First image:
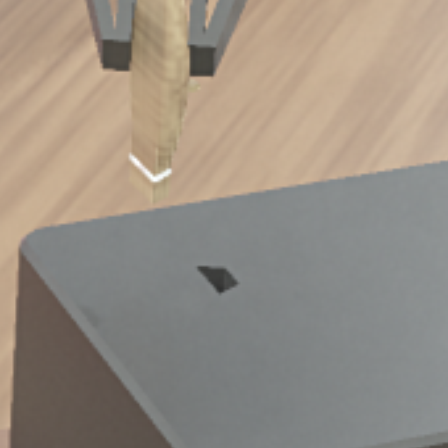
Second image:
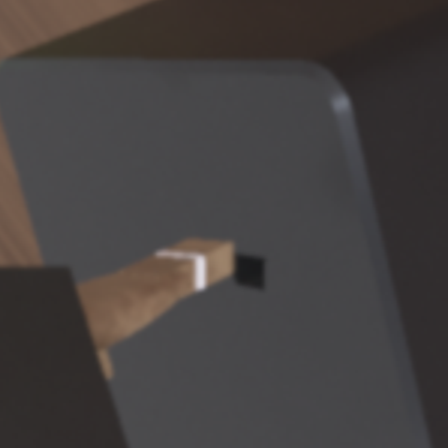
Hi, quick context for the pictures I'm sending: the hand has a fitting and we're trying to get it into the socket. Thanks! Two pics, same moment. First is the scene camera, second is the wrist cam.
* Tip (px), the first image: (151,191)
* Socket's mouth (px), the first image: (219,277)
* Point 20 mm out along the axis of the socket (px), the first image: (233,126)
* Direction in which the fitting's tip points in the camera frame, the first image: [-0.01, 0.86, 0.50]
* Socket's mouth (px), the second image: (246,271)
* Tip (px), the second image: (216,255)
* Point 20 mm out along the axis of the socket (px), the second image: (63,361)
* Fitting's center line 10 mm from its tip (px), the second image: (118,301)
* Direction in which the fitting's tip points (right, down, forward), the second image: [0.82, -0.36, 0.44]
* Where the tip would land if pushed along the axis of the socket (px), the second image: (290,219)
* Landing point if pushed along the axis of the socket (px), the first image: (146,251)

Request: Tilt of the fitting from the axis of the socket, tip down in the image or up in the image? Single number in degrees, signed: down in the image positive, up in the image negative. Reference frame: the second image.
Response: 0.7

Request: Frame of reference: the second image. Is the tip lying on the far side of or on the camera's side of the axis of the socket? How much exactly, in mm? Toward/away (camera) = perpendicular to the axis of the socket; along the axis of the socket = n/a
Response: 9.7 mm to the camera's side

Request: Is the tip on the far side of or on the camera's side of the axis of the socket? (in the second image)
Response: Camera's side

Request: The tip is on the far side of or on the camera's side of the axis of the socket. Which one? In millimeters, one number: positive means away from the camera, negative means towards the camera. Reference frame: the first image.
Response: 4.7

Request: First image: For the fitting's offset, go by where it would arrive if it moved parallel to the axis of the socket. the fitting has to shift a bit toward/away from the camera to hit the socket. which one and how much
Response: toward, 4.7 mm
